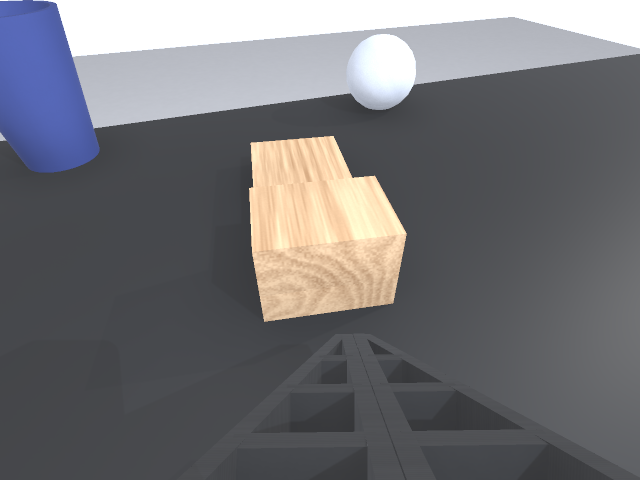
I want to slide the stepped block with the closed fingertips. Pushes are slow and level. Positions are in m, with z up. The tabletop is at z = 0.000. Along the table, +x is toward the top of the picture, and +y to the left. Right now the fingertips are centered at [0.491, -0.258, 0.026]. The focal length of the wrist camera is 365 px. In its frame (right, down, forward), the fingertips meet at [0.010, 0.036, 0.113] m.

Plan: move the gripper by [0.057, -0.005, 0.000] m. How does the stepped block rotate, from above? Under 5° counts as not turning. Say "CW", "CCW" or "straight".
CCW

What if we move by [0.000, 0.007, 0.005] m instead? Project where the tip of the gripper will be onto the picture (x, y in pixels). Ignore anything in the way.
[330, 346]
